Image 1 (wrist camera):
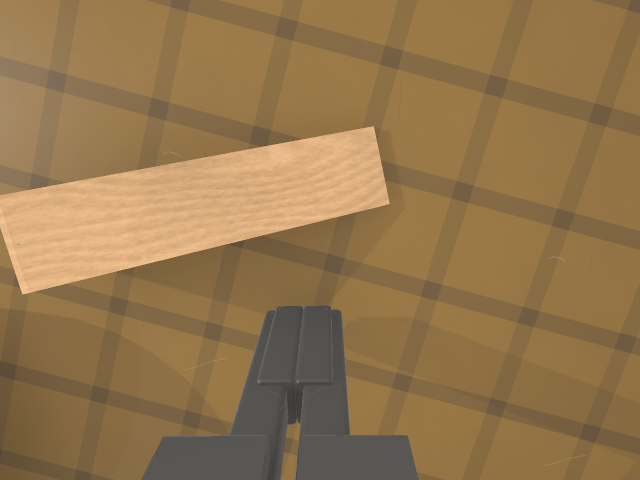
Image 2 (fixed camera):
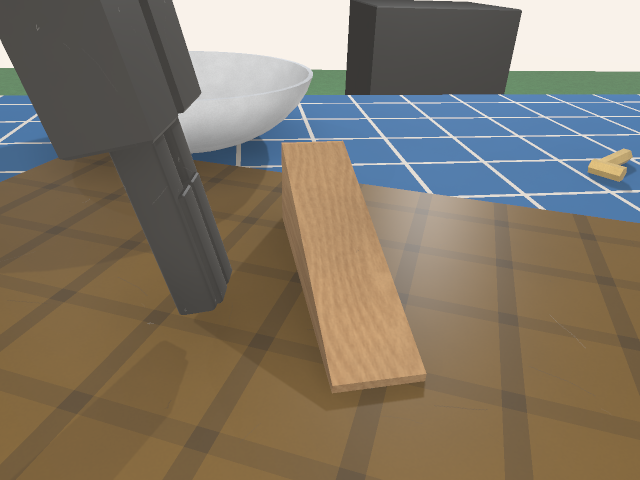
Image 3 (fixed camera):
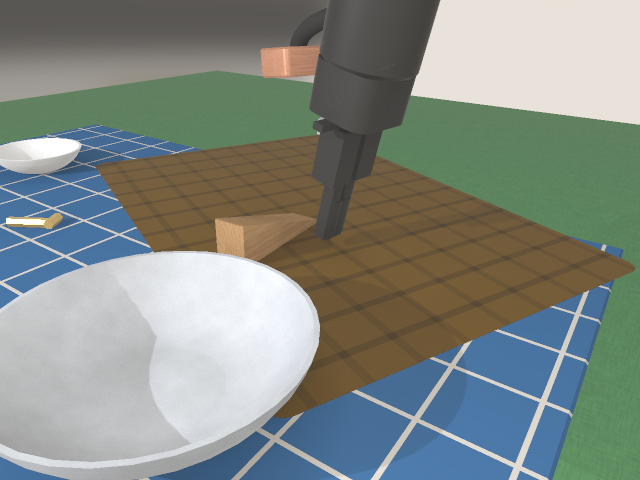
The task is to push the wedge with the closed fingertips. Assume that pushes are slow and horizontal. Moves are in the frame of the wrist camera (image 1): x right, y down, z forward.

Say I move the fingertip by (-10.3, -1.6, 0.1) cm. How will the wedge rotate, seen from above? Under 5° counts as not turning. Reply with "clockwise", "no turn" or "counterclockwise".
no turn

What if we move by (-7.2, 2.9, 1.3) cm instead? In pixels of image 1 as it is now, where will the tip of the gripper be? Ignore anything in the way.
(126, 388)
